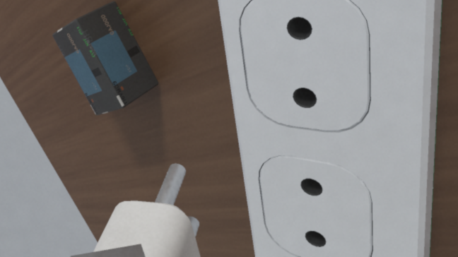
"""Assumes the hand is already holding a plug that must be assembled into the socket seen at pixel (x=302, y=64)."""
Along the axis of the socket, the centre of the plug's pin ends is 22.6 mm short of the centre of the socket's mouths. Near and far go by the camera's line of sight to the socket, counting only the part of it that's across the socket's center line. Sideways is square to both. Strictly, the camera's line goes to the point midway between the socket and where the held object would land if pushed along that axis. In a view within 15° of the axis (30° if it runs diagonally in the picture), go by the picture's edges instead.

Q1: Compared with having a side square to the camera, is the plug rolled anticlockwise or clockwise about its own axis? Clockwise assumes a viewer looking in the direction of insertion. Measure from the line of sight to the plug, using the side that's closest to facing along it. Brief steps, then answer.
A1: Across its tip, its midline runs from (177, 194) to (192, 196)
Square to the camera, that would run from (178, 192) to (192, 198)
So it's rolled about 25° anticlockwise
Final answer: anticlockwise
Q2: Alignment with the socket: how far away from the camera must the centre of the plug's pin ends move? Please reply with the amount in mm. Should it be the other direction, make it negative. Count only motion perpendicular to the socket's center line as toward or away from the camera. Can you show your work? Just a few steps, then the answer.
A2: Tip at (185, 195), socket at (302, 64)
Gap along the axis ≈ 22.6 mm
Pushed straight in, it lands at (219, 147)
Its miss has a component of 113.8 px further from the camera
Scale that way ≈ 2.89 px/mm
Offset = 113.8 / 2.89 = 39.4 mm
Final answer: -39.4
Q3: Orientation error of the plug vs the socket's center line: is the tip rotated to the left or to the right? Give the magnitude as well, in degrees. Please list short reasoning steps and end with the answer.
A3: Tip at (185, 195)
10 mm back along its center line: (174, 224)
If it were straight, that would be at (167, 220)
The difference has a component of 8.6 px to the right
At about 4.1 px/mm, that's 8.6 / 4.1 = 2.1 mm
Its tail end leans asin(2.1 / 10) = 12° that way, so its tip points to the left
Final answer: 12° left
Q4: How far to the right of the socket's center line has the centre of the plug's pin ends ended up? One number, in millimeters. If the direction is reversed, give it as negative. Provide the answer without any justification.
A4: -5.2
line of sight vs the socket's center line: 31°
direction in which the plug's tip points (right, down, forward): [0.34, -0.52, 0.78]
